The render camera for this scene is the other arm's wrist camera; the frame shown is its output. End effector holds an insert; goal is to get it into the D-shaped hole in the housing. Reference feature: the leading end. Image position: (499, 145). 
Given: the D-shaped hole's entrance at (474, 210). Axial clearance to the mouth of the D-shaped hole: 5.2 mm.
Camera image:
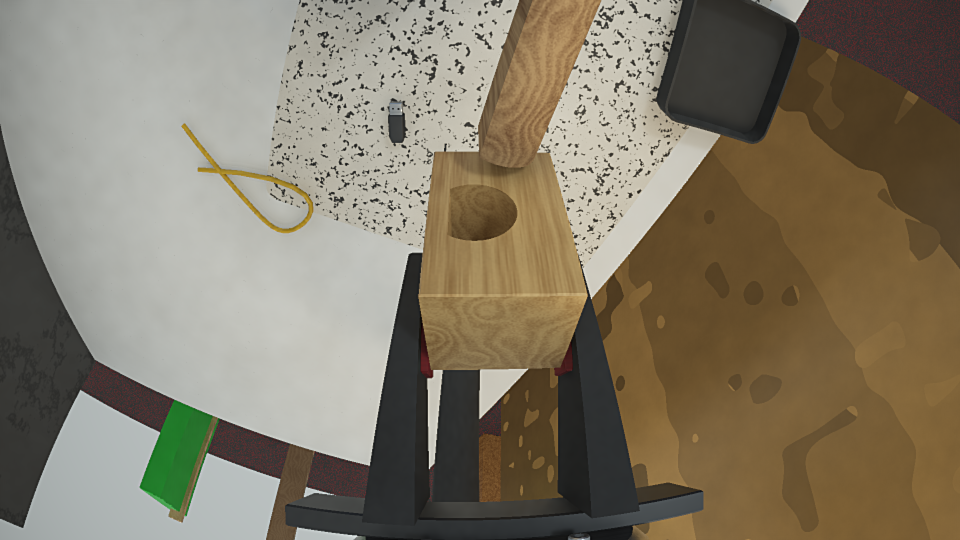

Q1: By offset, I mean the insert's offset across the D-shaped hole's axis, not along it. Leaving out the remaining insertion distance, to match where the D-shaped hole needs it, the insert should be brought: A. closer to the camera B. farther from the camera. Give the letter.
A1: A
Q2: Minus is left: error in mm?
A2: 5.8 mm
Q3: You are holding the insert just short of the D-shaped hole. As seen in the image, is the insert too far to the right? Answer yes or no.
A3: Yes
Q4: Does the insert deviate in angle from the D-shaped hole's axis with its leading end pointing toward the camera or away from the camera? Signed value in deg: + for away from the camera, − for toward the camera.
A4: -1
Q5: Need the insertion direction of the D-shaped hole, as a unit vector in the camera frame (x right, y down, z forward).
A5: [-0.02, 0.66, 0.75]
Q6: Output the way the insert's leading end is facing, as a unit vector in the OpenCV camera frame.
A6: [-0.26, 0.64, 0.72]
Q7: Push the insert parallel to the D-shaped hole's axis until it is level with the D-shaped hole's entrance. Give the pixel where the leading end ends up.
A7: (498, 161)
